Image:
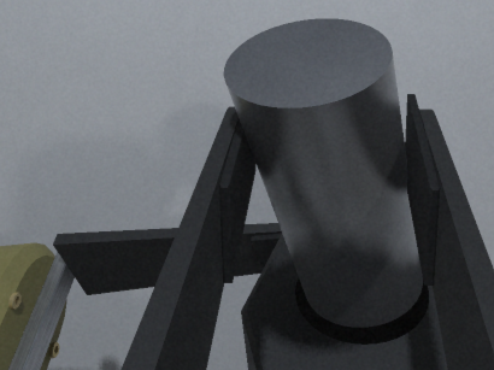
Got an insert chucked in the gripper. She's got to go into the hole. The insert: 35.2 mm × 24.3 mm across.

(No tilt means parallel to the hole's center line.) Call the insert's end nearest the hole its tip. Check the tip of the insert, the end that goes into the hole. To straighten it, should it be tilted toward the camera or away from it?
Toward the camera
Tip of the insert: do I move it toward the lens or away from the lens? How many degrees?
Toward the lens, 6°
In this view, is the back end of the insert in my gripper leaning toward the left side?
Yes
